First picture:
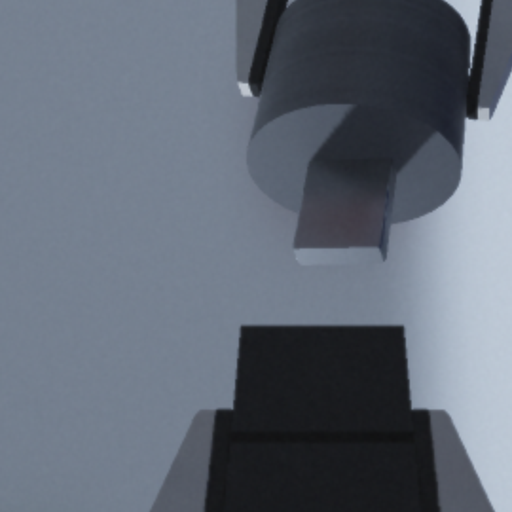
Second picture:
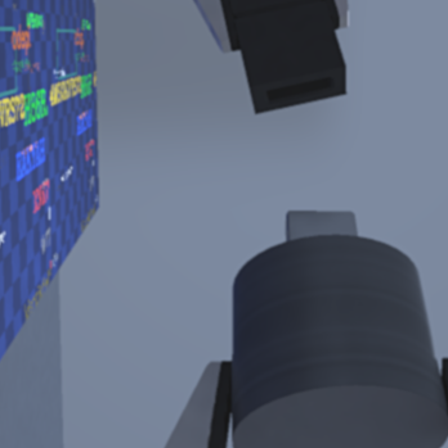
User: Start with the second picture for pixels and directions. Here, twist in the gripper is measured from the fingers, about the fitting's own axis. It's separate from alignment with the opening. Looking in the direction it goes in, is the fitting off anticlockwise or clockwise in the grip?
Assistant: clockwise
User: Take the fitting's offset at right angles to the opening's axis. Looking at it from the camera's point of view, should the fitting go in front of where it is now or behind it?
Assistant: front
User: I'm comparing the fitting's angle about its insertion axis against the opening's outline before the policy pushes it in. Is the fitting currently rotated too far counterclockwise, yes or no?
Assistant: No.
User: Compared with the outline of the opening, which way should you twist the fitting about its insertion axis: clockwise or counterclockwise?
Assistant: Twist it counterclockwise.
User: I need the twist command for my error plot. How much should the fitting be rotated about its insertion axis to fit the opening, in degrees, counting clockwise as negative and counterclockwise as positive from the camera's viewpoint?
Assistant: 11°
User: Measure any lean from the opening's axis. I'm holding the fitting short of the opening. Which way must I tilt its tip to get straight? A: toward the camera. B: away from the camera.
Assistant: A
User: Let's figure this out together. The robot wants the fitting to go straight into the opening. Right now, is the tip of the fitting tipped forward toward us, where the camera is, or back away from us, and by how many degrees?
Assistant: Back away from us, 18 degrees.
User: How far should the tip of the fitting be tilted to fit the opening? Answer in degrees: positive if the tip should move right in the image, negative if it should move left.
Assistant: -6°
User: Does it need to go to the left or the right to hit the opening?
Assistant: right
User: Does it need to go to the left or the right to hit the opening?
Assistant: right
